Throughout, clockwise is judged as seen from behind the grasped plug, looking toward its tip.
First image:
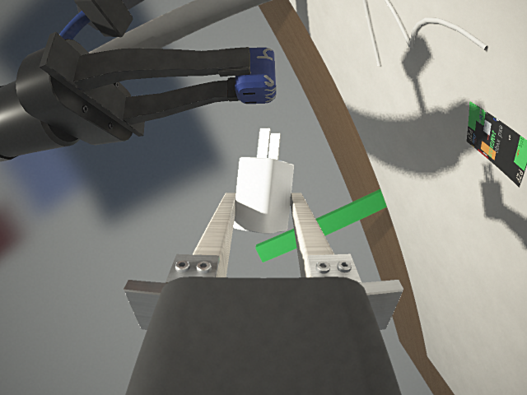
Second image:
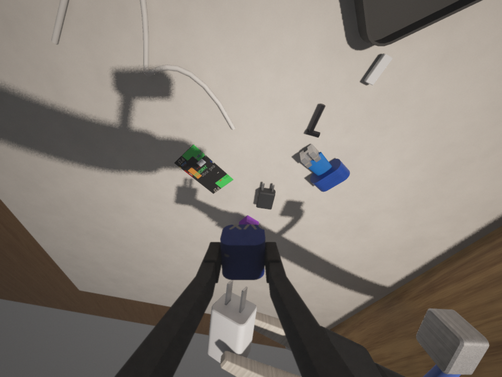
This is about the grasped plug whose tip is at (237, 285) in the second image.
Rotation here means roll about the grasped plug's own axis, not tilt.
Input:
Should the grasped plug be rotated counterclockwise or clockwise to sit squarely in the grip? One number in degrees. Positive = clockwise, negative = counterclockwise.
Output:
+30.7
